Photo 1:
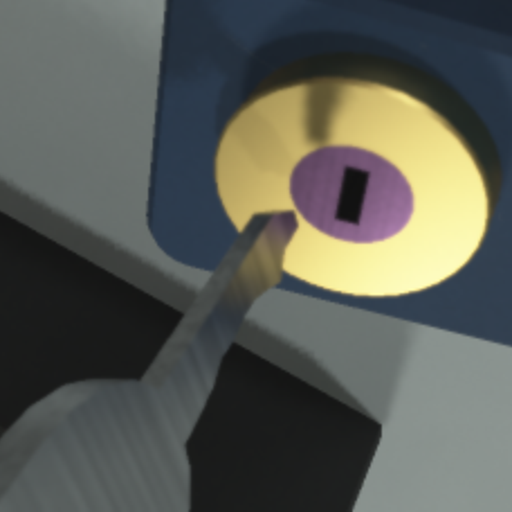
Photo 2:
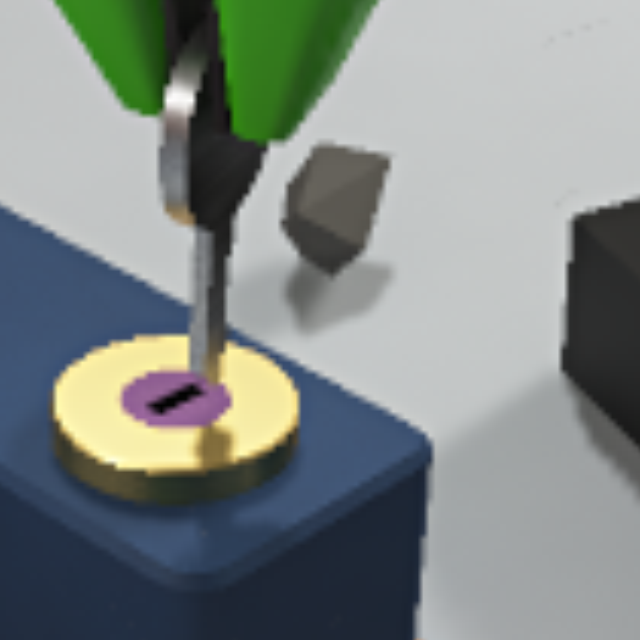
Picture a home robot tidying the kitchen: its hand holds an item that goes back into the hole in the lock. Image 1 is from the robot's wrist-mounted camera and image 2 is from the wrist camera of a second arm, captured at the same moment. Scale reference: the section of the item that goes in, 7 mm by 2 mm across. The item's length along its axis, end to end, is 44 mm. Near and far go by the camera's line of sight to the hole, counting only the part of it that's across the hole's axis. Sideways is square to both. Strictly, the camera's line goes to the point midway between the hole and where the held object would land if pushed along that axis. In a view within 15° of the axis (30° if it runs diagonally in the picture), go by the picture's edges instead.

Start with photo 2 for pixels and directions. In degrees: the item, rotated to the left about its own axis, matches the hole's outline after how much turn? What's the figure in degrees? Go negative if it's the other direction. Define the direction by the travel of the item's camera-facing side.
20

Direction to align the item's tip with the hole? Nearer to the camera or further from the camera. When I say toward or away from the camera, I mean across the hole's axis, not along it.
Further

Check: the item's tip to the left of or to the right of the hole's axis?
Right
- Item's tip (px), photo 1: [286, 217]
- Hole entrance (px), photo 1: [352, 195]
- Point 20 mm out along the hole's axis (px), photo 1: [258, 362]
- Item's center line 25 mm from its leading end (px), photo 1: [131, 466]
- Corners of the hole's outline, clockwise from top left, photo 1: [345, 164], [370, 171], [358, 225], [334, 218]
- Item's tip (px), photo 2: [208, 381]
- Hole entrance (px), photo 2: [175, 399]
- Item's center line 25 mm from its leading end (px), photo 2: [218, 185]
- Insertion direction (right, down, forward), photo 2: [-0.09, 0.83, 0.55]
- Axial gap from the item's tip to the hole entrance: 0.0043 m
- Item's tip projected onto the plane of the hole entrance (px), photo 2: [208, 413]
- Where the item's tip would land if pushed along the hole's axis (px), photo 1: [306, 187]
